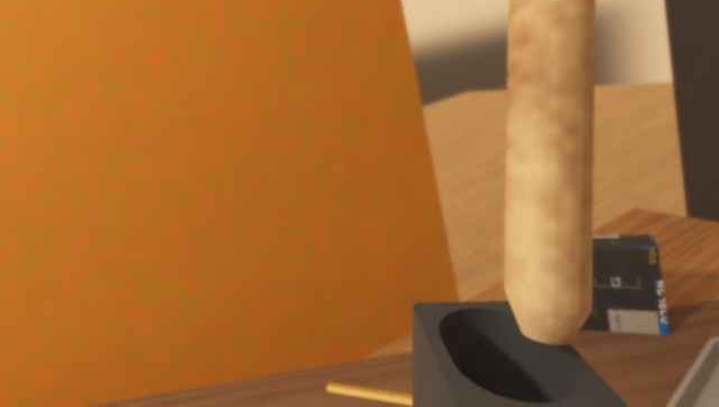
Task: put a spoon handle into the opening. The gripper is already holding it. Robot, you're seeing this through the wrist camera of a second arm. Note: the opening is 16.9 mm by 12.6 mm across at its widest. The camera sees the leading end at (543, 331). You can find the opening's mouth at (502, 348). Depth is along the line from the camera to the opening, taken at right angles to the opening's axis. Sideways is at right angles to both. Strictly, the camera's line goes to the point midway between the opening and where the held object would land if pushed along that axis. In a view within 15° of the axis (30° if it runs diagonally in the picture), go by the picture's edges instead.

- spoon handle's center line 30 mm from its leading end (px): (547, 65)
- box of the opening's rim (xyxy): [438, 308, 578, 402]
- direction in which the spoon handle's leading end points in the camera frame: [-0.03, 1.00, -0.03]
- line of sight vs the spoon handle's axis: 72.1 deg
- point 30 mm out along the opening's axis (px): (512, 86)
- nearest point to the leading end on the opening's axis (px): (502, 328)
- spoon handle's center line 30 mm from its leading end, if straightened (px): (559, 60)
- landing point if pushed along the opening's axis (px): (542, 351)
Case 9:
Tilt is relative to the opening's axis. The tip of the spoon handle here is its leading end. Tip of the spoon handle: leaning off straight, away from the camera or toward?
Toward
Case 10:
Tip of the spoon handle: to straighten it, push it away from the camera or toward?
Away
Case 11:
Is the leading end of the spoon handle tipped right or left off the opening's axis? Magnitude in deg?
right, 1.7 deg
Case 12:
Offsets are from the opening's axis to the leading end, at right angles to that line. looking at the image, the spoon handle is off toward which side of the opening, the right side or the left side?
the right side
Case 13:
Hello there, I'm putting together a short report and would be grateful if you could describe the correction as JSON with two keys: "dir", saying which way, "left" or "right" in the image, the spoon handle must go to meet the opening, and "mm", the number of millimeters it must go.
{"dir": "left", "mm": 4}
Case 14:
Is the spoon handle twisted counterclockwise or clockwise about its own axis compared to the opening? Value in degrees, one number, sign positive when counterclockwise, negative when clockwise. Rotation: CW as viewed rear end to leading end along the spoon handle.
-19.9
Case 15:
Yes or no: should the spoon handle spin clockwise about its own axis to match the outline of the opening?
no
